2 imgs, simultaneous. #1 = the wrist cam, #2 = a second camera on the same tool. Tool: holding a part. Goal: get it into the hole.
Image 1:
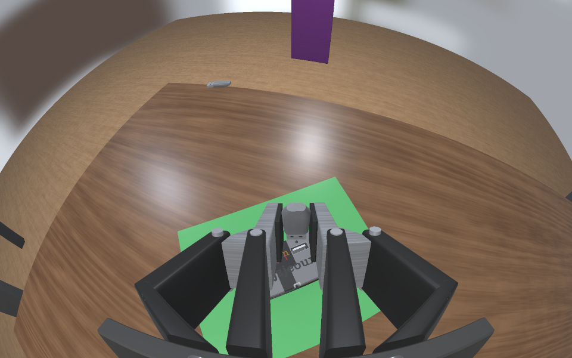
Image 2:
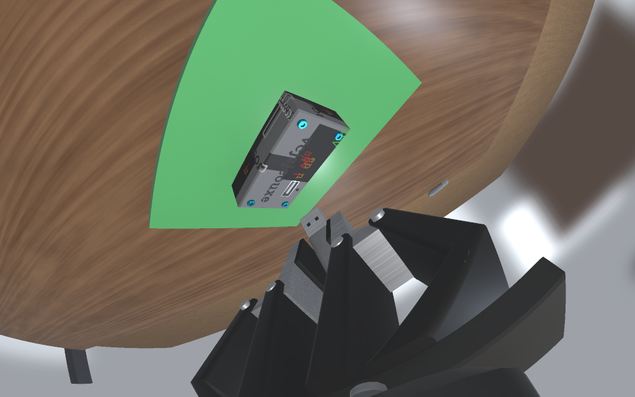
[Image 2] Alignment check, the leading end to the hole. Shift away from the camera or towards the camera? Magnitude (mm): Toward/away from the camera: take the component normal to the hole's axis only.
0.8 mm towards
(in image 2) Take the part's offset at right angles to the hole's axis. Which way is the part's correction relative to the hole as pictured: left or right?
Left
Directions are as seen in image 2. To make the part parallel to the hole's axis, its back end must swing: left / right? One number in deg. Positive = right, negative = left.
-2
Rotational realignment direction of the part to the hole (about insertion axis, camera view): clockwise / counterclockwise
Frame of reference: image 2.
counterclockwise
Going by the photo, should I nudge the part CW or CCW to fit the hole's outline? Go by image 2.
Nudge it 24° CCW.
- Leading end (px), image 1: (296, 236)
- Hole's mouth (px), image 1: (299, 248)
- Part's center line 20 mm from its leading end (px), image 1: (296, 224)
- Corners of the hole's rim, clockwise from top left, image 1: (290, 248), (306, 242), (308, 247), (292, 254)
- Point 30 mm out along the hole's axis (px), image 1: (302, 232)
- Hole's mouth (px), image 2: (290, 188)
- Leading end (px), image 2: (309, 214)
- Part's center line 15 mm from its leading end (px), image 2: (322, 237)
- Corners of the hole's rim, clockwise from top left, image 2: (292, 181), (298, 181), (288, 196), (281, 195)
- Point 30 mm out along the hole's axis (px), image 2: (312, 233)
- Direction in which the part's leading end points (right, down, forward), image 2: [-0.45, -0.74, 0.51]
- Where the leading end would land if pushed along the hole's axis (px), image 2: (296, 186)
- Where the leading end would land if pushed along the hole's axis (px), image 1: (295, 245)
